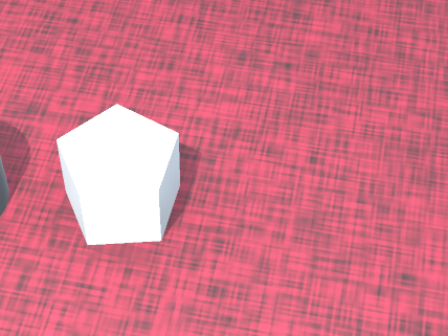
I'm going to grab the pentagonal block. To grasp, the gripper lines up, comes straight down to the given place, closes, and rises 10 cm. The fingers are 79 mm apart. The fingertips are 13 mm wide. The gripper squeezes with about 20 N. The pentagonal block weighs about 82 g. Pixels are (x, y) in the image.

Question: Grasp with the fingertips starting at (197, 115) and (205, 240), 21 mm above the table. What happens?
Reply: The fingers miss it, and close on air.
